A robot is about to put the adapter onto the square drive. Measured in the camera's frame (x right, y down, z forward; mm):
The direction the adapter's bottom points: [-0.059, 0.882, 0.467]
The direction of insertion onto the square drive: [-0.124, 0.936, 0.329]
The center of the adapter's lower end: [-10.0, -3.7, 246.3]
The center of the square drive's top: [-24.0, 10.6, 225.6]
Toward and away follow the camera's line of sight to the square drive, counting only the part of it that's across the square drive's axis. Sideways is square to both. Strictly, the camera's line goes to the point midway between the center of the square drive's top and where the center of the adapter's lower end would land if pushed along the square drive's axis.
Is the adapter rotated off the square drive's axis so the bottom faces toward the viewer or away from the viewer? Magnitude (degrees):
Away, 8 deg
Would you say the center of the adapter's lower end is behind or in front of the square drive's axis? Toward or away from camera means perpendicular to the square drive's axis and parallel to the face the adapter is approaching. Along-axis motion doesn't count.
Behind
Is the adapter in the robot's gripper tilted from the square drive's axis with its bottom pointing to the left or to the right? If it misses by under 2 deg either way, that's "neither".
Right
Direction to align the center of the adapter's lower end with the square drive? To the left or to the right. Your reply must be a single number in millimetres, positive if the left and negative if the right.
13.8
